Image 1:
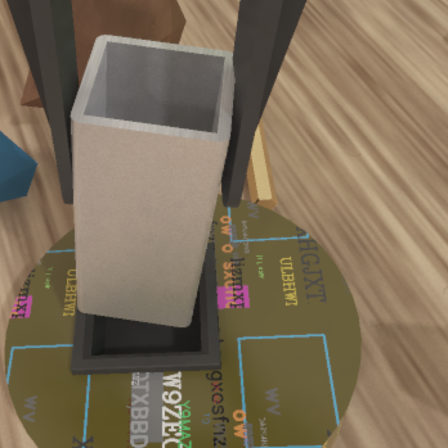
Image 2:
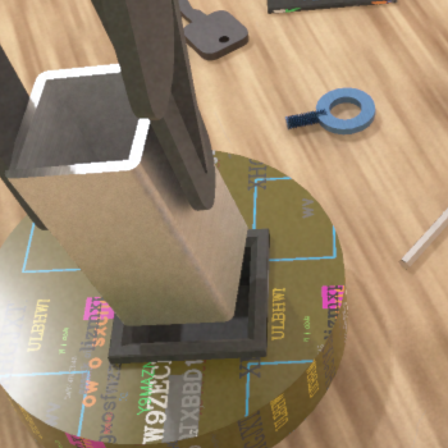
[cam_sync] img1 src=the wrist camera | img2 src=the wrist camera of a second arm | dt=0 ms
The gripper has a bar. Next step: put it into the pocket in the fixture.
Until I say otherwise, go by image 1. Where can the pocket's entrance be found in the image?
(145,302)

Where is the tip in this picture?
(140,275)

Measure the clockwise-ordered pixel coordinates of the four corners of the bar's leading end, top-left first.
(96,227), (199,242), (190,328), (75,311)

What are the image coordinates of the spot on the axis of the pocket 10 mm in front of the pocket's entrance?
(141,283)

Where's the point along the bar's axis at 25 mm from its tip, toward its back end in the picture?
(146,212)

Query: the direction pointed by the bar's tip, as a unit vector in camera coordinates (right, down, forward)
[-0.07, 0.63, 0.77]

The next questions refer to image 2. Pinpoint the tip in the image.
(186,273)

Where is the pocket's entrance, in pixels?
(192,289)

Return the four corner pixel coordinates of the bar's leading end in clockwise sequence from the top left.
(143,228), (248,222), (232,321), (120,326)

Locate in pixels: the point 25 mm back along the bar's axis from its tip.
(150,218)

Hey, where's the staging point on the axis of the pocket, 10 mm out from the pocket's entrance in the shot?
(186,266)

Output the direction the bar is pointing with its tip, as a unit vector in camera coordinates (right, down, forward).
[0.21, 0.58, 0.79]

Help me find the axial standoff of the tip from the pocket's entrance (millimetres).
10.4

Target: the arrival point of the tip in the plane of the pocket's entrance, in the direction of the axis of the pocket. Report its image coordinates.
(192,296)

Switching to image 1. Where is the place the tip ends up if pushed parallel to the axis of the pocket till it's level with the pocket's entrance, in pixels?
(145,295)

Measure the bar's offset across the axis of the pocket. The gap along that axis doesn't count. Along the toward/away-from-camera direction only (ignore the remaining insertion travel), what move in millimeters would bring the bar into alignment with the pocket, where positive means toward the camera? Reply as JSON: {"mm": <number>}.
{"mm": 2.4}

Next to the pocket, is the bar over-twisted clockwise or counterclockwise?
clockwise

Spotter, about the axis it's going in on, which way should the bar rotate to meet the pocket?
Counterclockwise

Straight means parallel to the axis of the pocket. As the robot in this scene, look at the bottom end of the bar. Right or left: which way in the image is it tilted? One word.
left

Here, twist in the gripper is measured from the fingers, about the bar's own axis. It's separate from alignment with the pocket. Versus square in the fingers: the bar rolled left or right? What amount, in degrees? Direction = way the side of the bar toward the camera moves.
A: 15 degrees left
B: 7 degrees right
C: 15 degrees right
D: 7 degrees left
D

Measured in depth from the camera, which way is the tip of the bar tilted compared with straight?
Toward the camera

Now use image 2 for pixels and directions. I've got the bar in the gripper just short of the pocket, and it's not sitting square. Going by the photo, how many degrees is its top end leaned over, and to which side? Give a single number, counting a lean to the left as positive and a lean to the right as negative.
11°

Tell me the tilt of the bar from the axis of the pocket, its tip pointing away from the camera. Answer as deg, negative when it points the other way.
1
